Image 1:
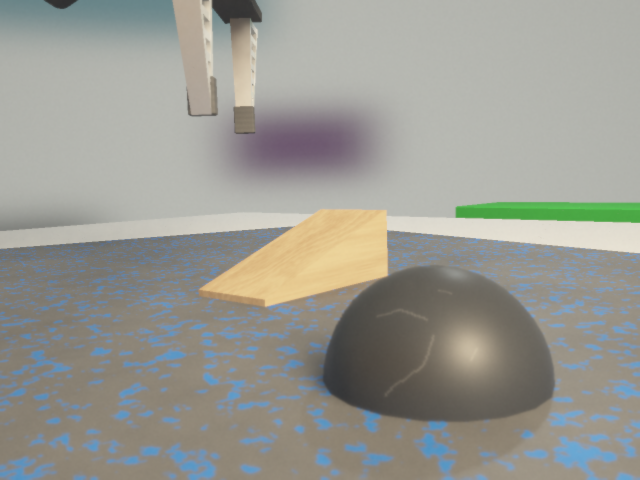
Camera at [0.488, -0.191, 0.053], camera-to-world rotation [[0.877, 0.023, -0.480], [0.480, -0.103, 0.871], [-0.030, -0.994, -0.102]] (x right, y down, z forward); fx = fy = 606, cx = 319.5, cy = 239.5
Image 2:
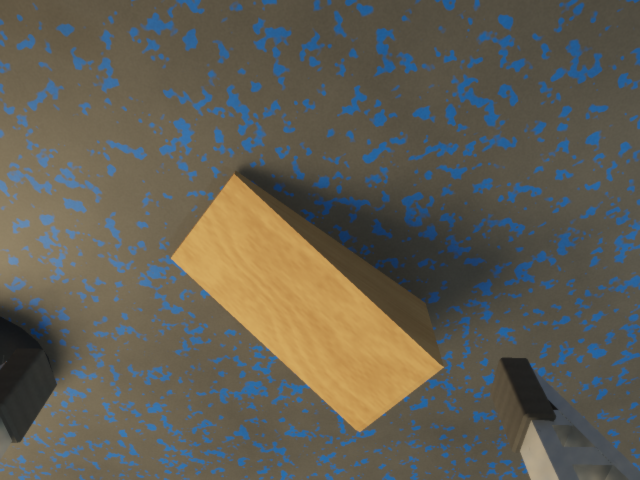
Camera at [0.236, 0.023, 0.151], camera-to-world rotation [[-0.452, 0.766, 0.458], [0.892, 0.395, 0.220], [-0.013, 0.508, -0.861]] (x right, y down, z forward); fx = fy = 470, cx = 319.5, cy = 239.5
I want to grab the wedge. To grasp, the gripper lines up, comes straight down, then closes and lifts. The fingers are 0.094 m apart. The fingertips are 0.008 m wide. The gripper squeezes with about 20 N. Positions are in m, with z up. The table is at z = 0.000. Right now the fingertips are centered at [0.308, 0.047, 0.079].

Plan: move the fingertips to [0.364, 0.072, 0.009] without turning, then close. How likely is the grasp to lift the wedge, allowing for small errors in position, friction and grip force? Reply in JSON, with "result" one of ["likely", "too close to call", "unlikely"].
{"result": "unlikely"}

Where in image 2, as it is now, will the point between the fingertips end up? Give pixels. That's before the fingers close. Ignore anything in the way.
[289, 350]

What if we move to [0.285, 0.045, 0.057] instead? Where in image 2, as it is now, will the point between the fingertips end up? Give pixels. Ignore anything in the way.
[313, 234]

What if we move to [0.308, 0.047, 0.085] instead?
[269, 395]
